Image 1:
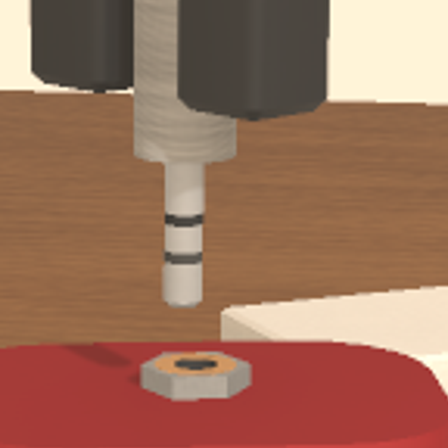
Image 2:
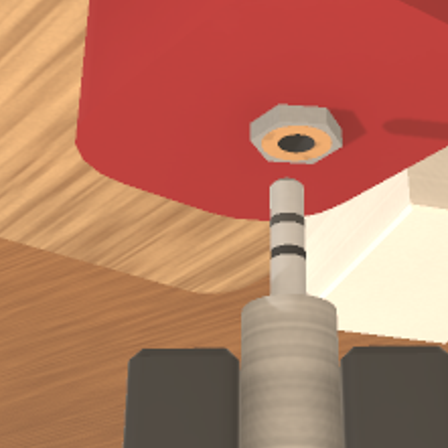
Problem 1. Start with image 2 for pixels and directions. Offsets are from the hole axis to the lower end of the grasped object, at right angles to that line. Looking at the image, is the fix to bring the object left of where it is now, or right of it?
The fix is to bring it right.
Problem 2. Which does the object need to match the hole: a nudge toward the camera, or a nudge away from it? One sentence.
It needs a nudge away from the camera.
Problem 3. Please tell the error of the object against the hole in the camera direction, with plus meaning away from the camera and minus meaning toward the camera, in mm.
-2.9 mm
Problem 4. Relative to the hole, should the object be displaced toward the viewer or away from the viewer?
Away from the viewer
